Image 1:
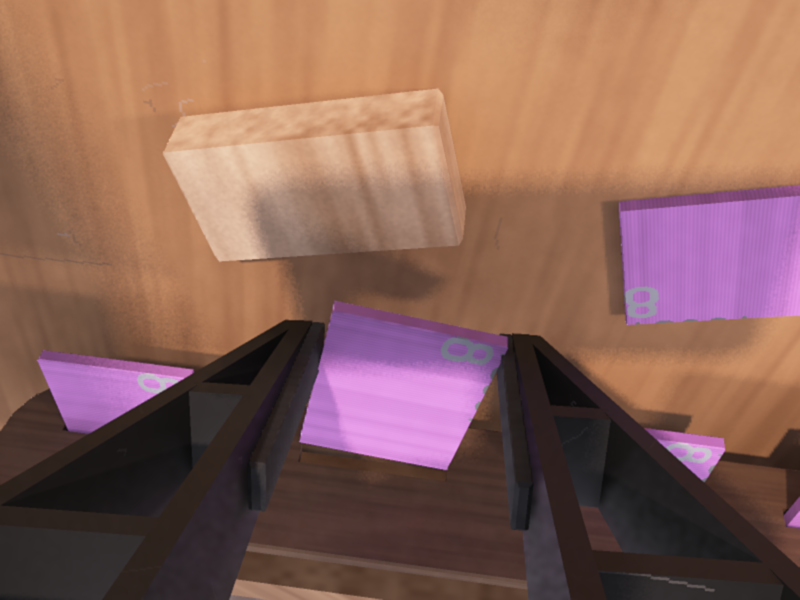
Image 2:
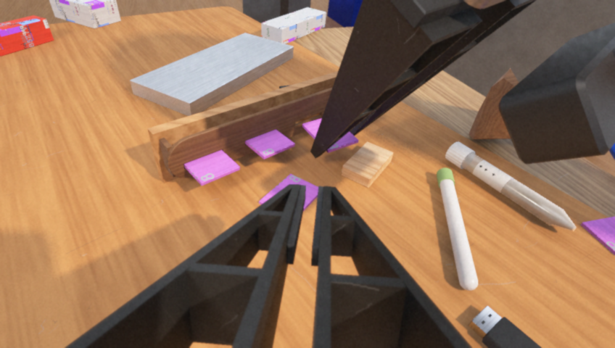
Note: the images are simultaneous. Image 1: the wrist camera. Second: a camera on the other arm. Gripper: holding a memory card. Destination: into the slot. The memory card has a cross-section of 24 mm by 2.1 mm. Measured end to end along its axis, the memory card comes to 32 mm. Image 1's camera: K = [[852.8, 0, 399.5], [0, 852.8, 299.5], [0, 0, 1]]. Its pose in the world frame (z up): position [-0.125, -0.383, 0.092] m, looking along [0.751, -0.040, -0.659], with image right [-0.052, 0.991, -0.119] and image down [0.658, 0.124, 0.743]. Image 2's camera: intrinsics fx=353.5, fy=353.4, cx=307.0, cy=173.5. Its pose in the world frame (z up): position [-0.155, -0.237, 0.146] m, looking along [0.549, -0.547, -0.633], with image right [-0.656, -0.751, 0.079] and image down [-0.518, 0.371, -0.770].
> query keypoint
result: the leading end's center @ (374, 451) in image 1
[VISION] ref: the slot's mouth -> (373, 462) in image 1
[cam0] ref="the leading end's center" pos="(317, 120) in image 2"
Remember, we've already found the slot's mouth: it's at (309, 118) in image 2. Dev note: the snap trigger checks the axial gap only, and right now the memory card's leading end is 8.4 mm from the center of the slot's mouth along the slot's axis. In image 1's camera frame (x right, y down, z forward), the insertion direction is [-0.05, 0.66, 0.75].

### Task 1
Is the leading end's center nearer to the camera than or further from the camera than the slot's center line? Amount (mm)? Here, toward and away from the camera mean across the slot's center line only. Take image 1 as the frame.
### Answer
nearer, 2.8 mm
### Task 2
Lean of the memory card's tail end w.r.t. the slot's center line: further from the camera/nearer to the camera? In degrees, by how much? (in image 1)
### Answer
further, 2°
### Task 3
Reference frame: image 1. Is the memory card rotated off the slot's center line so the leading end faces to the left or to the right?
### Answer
left
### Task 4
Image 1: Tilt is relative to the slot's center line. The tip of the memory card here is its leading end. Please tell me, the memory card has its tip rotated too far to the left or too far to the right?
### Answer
Too far to the left.
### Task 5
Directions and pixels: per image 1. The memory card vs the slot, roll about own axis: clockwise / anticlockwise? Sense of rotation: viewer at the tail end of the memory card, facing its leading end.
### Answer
anticlockwise
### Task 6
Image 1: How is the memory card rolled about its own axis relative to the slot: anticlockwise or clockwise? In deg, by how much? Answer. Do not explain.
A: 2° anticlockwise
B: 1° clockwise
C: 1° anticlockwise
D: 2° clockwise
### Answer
A
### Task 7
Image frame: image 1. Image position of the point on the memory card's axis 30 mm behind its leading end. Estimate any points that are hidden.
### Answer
(418, 333)
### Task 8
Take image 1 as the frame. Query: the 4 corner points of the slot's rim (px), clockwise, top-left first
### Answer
(301, 444), (447, 463), (446, 481), (297, 461)
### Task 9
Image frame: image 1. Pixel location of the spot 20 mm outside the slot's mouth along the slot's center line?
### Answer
(376, 395)
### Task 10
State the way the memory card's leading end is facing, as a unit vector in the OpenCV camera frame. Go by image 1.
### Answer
[-0.22, 0.66, 0.72]
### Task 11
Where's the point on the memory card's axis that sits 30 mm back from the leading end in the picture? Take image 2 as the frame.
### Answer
(342, 144)
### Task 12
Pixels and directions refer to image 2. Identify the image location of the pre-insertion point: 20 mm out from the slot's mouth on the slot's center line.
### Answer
(328, 131)
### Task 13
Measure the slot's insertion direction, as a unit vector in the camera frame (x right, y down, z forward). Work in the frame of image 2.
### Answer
[-0.66, -0.52, 0.55]
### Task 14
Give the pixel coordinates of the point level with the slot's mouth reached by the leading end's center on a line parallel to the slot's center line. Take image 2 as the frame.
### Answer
(309, 115)
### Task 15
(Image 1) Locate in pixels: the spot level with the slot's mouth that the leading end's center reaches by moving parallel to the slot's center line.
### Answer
(372, 477)
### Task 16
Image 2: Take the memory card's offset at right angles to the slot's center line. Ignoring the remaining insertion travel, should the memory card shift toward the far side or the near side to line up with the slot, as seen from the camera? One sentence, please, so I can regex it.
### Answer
It should shift toward the far side.
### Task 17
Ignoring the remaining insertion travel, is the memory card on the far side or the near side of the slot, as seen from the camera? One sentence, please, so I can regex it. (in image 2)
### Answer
It is on the near side.
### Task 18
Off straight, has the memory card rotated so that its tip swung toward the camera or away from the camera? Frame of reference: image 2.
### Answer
Away from the camera
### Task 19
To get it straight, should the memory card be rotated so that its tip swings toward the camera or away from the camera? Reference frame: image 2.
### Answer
Toward the camera
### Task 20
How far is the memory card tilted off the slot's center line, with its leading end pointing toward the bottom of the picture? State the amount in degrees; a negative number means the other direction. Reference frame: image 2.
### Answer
-8
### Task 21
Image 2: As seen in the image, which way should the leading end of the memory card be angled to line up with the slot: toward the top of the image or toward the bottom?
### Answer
bottom
